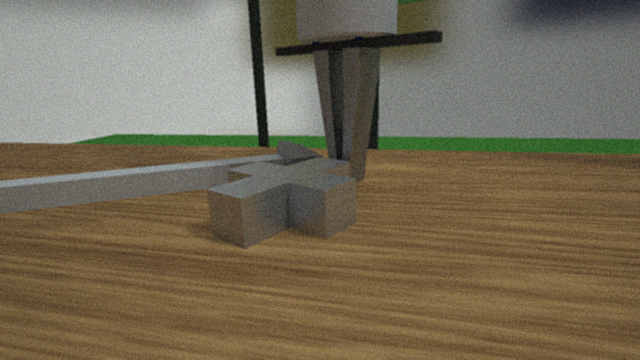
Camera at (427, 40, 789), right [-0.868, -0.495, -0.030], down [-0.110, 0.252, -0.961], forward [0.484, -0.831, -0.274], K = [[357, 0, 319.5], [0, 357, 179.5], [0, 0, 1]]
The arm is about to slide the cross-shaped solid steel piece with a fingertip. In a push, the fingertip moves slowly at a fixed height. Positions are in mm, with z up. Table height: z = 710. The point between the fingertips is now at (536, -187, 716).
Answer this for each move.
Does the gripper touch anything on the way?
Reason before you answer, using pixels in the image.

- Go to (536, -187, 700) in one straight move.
Path of the gripper's tip: (347, 181) to (348, 202)
Height above the table: 6 mm to -10 mm
After 7 mm, a finger hits the table at (353, 186).
Answer: Yes.
